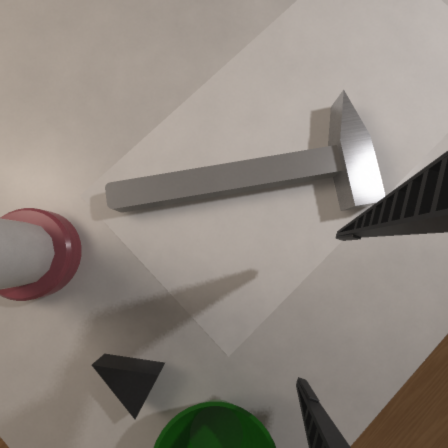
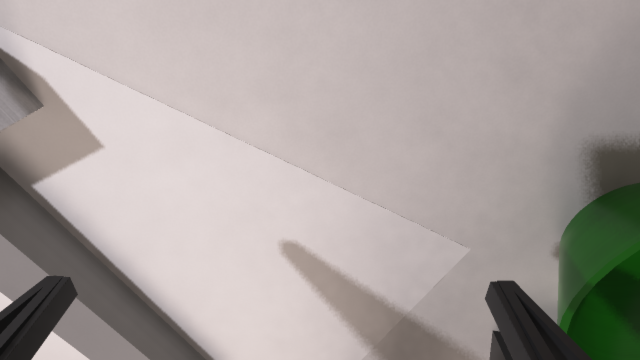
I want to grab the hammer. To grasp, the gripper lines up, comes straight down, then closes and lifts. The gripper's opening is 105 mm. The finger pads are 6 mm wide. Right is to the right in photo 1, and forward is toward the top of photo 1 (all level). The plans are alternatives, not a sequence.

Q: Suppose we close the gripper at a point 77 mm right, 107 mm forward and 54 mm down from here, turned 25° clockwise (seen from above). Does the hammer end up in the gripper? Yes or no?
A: No

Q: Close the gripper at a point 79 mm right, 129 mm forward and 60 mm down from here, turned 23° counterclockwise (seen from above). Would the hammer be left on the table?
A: Yes.

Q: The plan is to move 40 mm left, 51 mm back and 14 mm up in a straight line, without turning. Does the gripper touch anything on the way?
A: No

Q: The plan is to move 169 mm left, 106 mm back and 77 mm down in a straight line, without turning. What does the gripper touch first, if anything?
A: The bowl
